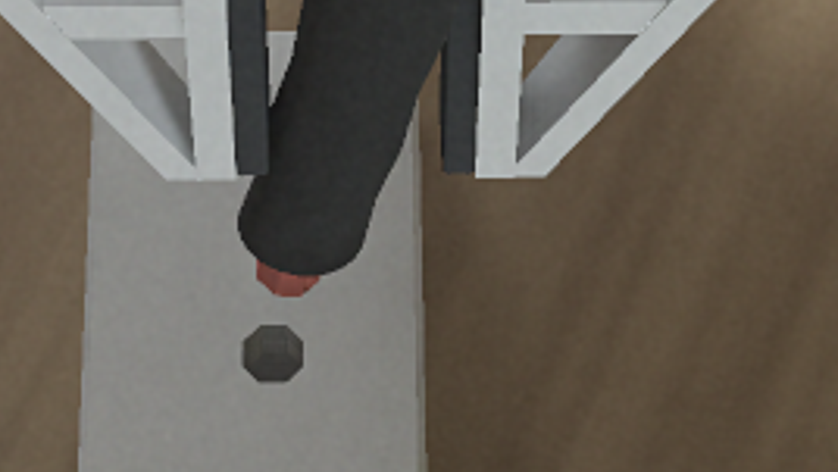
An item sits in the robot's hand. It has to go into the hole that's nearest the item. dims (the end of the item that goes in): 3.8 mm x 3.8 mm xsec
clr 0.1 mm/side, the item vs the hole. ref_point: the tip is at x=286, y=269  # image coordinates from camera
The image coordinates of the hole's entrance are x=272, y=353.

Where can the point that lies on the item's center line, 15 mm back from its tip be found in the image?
x=329, y=146
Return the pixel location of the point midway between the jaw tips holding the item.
x=355, y=143
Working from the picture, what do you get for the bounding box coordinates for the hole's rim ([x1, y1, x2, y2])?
[241, 324, 303, 383]
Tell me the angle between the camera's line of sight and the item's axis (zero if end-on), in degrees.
28
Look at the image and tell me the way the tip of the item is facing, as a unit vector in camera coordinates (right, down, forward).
[-0.18, 0.48, 0.86]
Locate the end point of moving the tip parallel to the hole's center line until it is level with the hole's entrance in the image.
x=293, y=353
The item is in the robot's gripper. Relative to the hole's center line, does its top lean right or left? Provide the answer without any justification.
Right
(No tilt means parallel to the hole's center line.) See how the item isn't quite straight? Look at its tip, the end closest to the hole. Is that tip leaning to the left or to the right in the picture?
Left
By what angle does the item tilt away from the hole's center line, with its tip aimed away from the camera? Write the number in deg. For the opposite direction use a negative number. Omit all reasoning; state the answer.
-4
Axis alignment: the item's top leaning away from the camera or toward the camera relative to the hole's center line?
Away
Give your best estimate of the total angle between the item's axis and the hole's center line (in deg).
12
